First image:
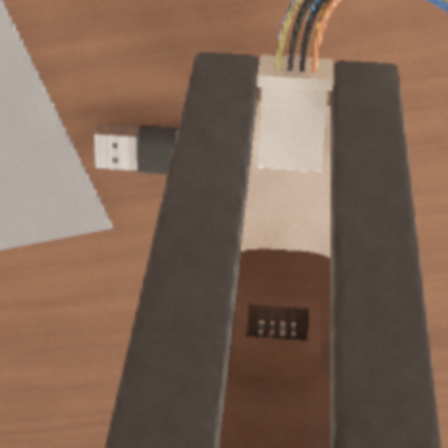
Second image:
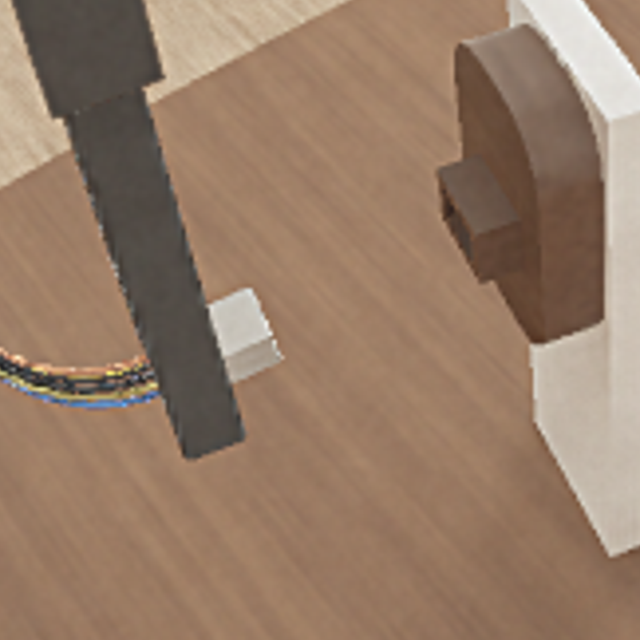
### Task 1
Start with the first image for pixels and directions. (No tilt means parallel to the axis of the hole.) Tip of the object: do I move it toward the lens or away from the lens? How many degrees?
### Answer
Away from the lens, 7°
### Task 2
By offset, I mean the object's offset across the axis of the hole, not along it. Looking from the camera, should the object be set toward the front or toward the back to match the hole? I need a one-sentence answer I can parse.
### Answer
It should be set toward the front.
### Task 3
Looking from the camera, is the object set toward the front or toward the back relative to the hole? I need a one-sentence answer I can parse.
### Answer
It is set toward the back.
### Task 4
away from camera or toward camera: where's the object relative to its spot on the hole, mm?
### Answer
away from camera, 6.8 mm
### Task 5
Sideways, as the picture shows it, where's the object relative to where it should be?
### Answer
Too far right
